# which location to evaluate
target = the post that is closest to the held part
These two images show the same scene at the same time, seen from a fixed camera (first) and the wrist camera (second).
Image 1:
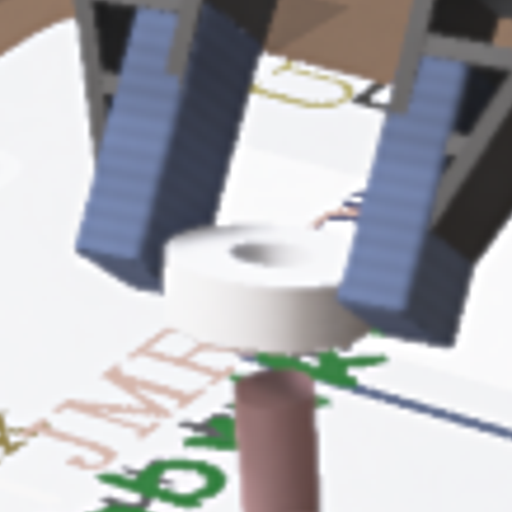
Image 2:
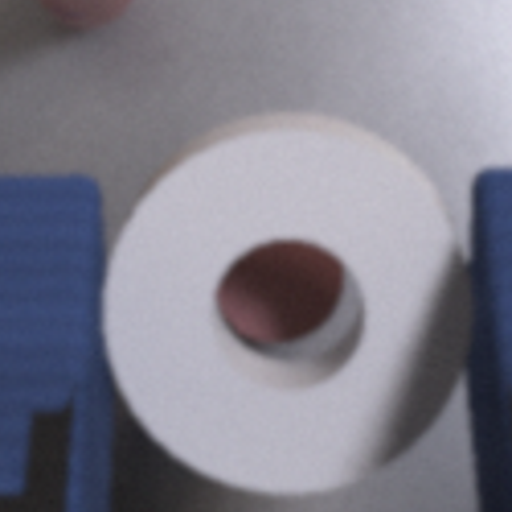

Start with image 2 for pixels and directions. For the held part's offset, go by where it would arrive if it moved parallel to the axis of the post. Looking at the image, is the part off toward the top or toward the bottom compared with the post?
It's off toward the bottom of the image.
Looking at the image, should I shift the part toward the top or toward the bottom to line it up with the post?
Shift it toward the top of the image.
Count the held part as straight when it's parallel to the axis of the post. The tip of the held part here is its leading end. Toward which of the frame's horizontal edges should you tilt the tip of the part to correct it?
Toward the bottom edge
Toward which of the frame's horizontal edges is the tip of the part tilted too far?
Toward the top edge
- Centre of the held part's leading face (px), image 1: [268, 321]
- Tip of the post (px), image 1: [274, 388]
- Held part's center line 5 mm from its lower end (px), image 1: [271, 277]
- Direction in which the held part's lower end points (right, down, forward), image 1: [-0.09, 0.94, 0.33]
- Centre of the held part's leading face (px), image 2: [288, 288]
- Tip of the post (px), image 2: [278, 276]
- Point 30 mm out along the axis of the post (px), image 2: [278, 269]
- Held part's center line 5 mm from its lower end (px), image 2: [288, 306]
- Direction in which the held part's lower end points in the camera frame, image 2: [-0.01, -0.27, 0.96]
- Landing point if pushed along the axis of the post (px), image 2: [288, 289]
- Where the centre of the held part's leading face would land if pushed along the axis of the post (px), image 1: [272, 383]
